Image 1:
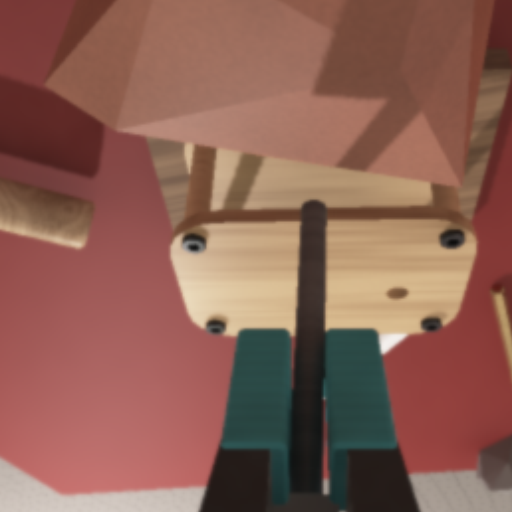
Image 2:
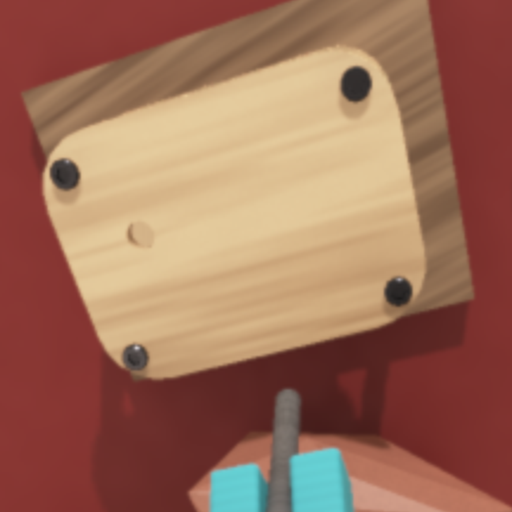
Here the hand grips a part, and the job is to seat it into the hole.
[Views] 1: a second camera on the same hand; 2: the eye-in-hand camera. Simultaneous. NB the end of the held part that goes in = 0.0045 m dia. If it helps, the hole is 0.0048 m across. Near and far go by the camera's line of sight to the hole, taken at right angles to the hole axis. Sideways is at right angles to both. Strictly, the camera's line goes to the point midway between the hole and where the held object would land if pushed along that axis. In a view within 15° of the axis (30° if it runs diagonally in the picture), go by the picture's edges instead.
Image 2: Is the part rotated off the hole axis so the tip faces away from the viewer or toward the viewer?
Toward
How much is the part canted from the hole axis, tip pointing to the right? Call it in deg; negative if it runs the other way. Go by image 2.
-5
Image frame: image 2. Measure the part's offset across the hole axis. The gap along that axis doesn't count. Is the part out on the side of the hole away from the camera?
Yes
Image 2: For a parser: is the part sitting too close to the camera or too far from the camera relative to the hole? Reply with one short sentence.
It is too far from the camera.
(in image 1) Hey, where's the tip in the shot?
[314, 208]
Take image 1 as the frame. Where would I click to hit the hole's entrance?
[397, 293]
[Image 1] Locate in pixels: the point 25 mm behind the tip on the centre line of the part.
[310, 330]
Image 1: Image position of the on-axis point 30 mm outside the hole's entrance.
[411, 429]
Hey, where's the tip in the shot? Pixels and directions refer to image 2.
[288, 400]
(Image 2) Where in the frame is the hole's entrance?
[140, 235]
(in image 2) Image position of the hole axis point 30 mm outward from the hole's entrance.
[90, 283]
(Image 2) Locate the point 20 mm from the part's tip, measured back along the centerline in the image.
[284, 456]
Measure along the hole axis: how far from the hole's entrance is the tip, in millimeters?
3.8 mm
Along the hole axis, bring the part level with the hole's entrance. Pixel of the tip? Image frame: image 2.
[290, 392]
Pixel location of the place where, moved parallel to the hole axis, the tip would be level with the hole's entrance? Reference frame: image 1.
[313, 192]
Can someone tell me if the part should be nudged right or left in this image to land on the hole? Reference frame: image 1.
It should be nudged right.
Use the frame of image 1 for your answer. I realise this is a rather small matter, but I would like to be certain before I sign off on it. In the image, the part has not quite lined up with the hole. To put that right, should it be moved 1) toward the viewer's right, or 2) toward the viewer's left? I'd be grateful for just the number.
1
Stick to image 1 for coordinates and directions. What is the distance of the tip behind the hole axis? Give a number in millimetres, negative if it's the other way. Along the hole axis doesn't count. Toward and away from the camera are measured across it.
-34.8
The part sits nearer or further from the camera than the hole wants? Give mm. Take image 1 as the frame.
Nearer, 34.8 mm.
